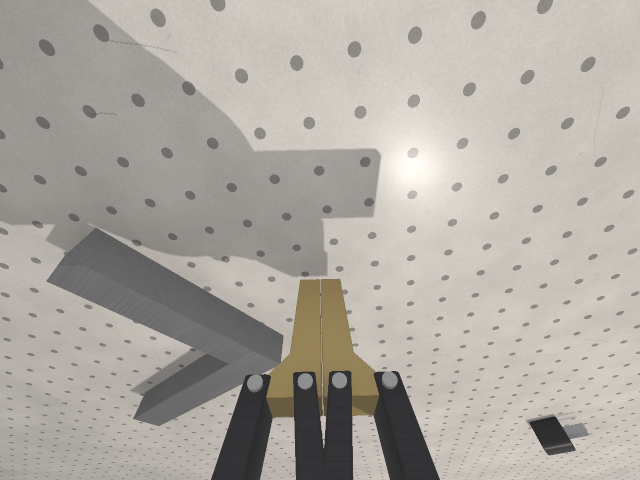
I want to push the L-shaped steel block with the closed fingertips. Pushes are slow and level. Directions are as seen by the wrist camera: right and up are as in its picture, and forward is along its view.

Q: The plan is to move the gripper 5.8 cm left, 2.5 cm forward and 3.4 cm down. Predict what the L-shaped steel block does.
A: It slides along with almost no turn.

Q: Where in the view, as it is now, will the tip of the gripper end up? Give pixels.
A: (214, 344)

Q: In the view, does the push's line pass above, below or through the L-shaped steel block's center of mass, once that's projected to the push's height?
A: Through it
